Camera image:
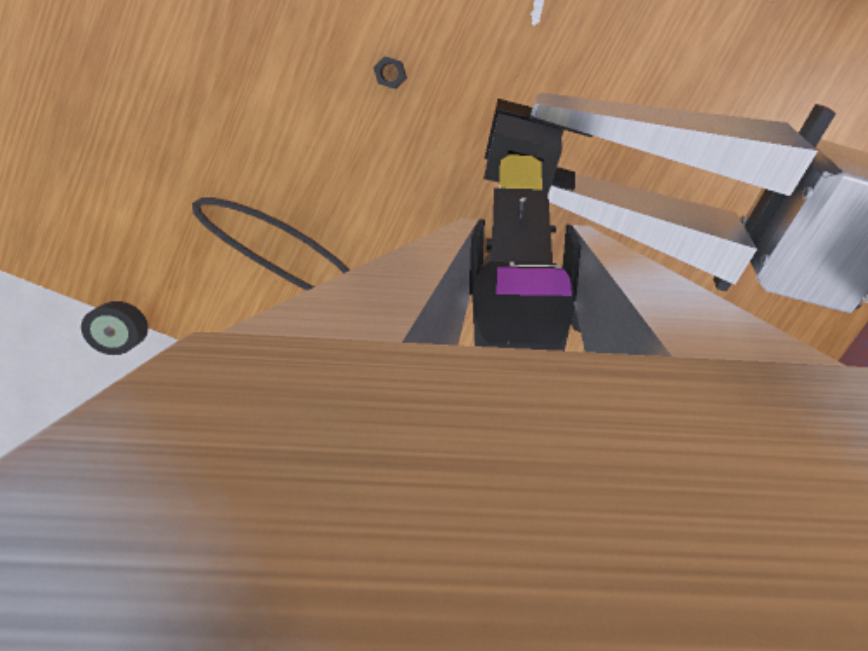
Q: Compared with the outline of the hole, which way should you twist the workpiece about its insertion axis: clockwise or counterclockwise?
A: Twist it clockwise.
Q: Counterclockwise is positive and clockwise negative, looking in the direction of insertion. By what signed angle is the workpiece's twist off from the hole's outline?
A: +11°
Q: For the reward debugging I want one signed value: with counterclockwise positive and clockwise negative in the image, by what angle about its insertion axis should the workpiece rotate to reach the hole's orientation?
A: -11°
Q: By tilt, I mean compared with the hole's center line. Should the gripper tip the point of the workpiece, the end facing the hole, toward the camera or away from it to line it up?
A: Away from it
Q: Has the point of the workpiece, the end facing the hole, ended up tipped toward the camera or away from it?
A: Toward the camera
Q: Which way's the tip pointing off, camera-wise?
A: Toward the camera.
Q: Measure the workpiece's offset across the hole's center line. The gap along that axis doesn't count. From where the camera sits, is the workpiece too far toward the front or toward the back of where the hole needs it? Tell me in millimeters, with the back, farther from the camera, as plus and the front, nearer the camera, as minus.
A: -4 mm
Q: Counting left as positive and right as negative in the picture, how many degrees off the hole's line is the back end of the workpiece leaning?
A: -3°
